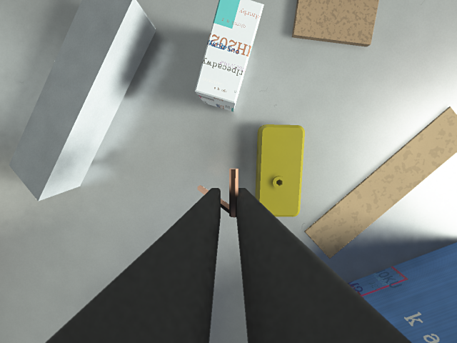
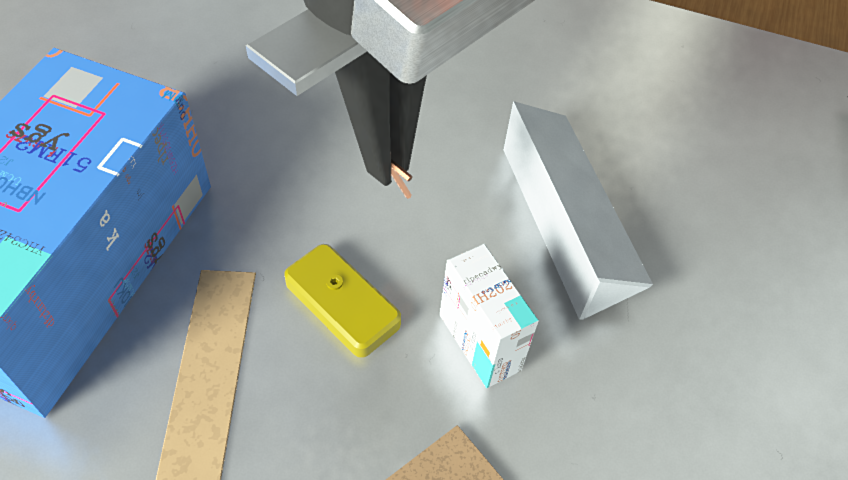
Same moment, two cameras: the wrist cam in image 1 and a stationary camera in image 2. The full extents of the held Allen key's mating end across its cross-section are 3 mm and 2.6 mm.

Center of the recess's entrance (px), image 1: (279, 182)
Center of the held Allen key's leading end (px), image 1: (200, 187)
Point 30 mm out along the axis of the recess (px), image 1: (290, 194)
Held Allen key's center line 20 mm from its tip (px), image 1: (212, 196)
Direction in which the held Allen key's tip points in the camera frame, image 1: [-0.37, -0.14, 0.92]
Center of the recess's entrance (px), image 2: (334, 281)
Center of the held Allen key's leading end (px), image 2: (408, 195)
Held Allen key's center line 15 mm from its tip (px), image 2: (400, 183)
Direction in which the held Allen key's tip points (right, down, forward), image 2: [0.21, 0.32, 0.92]
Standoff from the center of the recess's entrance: 0.0275 m
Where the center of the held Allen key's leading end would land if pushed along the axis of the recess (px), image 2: (406, 230)
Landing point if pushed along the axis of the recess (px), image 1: (205, 178)
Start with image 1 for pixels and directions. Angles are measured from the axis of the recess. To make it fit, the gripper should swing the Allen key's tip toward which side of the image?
Right
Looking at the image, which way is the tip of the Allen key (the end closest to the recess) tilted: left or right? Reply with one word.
left
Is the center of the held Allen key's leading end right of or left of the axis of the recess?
Left
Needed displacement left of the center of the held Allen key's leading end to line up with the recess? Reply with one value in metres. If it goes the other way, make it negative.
-0.0444
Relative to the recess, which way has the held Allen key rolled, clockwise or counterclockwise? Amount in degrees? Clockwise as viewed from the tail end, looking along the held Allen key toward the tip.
Hard to tell from this view: probably between 9° clockwise and 30° counterclockwise. A closer look or another angle would help.
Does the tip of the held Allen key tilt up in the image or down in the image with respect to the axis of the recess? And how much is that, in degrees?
0°
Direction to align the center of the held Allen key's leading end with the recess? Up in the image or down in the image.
Down
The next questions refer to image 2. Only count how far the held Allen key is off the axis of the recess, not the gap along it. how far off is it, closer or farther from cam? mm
farther, 28.4 mm
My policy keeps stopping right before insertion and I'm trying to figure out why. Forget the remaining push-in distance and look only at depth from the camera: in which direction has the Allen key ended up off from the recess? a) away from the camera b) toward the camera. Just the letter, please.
a
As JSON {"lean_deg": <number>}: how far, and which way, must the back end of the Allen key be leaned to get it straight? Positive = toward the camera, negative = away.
{"lean_deg": -15}
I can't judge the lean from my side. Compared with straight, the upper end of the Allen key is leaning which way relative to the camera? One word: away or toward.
toward
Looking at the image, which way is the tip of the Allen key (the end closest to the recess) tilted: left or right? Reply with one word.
right
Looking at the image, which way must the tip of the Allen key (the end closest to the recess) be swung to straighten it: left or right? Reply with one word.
left
